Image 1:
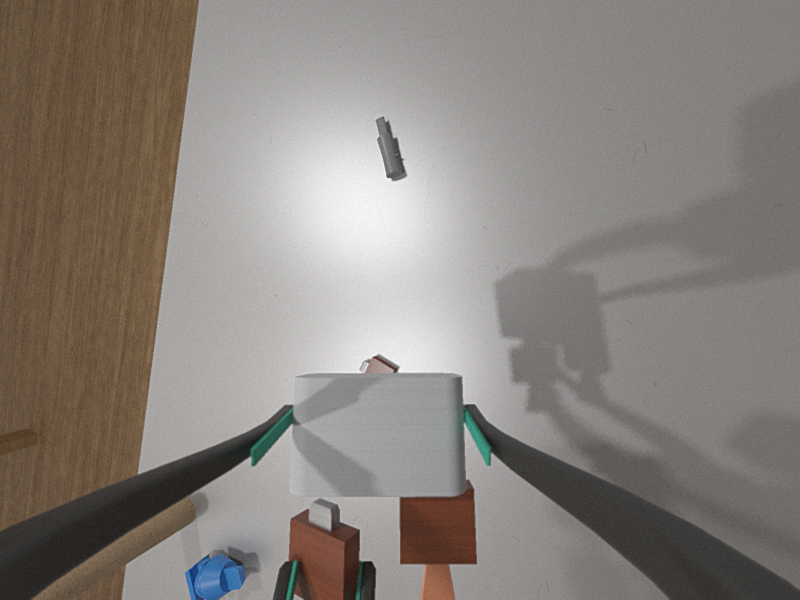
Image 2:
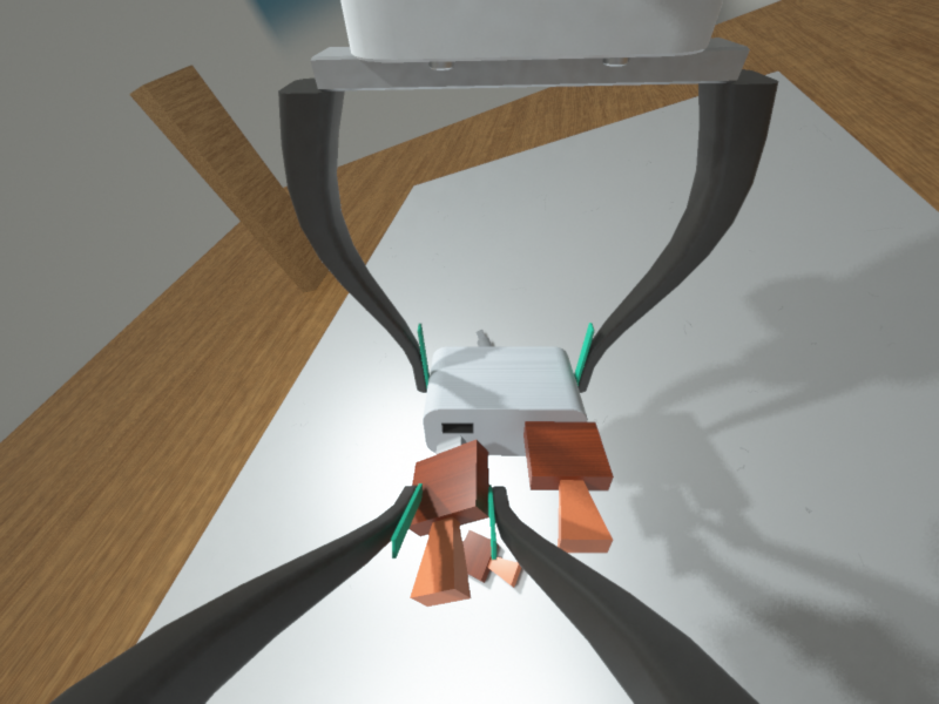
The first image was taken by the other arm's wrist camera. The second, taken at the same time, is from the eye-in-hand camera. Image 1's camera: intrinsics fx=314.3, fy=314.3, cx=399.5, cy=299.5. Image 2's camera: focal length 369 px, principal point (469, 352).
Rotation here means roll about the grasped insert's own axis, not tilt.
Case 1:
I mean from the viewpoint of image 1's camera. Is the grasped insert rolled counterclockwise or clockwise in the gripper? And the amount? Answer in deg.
Clockwise, 31°
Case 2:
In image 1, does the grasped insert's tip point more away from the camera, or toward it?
Toward
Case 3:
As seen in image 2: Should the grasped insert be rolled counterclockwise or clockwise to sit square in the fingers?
Clockwise
